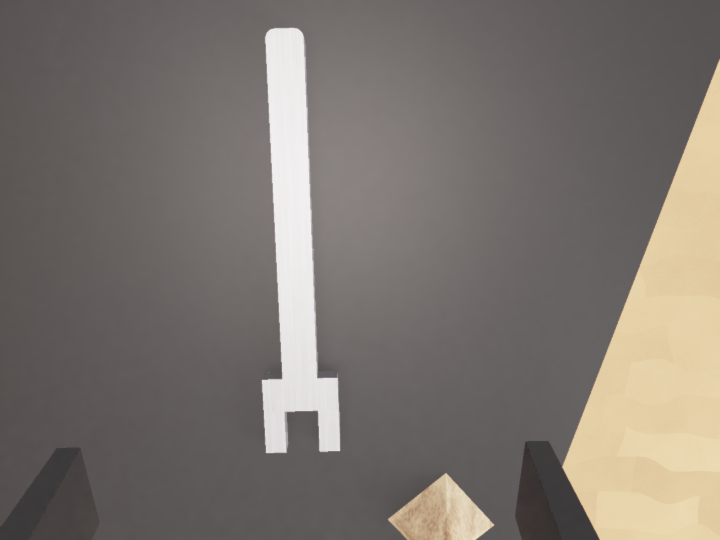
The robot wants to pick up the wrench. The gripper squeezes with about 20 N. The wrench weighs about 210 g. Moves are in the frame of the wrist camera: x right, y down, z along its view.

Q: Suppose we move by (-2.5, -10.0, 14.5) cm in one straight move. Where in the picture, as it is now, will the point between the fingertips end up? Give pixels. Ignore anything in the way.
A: (277, 134)

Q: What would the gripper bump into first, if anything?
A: The table

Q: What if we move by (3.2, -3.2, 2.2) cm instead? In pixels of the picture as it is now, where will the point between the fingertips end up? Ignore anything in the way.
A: (450, 313)

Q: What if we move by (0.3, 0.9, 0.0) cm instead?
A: (321, 530)

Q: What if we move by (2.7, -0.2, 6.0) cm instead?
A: (415, 407)

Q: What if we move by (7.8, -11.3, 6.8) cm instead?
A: (580, 37)

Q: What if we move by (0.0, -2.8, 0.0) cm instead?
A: (305, 342)

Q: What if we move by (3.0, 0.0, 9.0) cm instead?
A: (418, 392)

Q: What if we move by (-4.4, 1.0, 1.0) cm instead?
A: (99, 514)
